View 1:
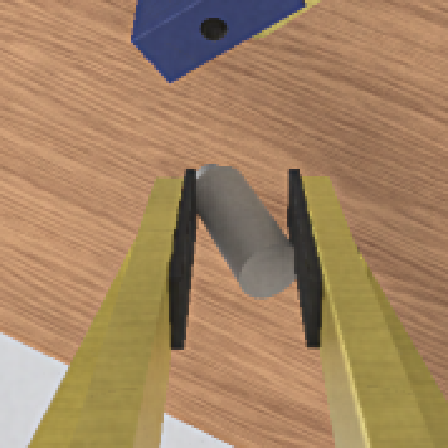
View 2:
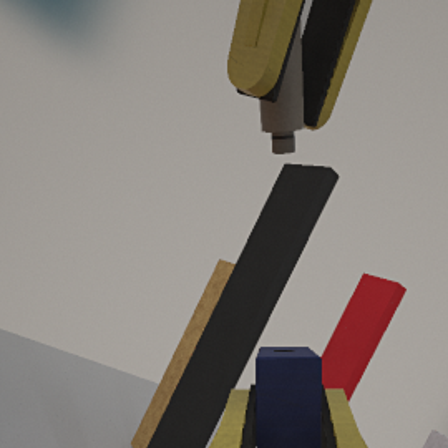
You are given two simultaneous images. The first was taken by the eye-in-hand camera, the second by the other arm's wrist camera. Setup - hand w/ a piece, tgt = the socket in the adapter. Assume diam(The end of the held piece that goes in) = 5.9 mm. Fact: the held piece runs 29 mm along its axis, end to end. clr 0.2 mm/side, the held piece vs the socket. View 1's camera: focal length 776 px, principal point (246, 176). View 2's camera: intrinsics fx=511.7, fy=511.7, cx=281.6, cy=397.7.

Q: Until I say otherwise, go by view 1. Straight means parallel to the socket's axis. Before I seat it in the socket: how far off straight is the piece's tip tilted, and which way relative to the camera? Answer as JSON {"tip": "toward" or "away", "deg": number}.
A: {"tip": "away", "deg": 11}
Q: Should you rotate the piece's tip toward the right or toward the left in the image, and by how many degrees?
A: Toward the right, 20°
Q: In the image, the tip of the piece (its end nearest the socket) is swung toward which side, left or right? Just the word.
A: left
